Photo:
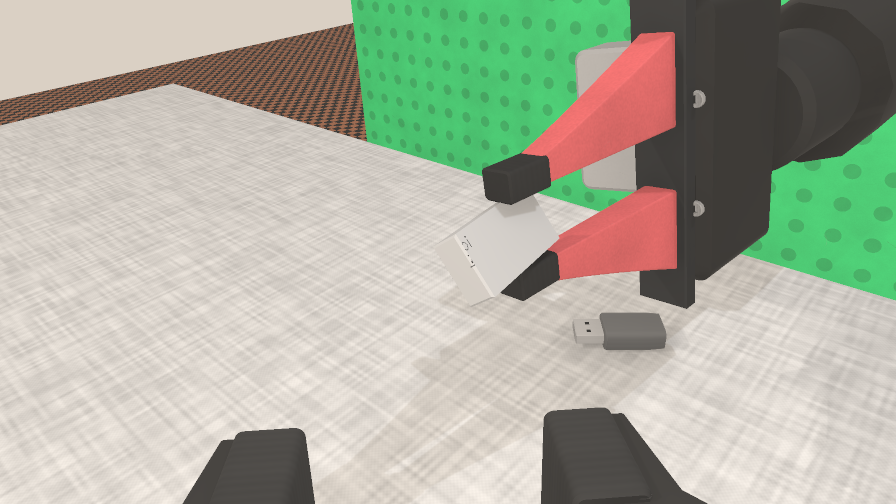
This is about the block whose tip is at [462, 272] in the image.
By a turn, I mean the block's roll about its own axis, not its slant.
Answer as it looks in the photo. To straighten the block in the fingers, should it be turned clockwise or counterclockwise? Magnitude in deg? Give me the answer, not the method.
clockwise, 29°
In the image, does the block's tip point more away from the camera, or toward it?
toward
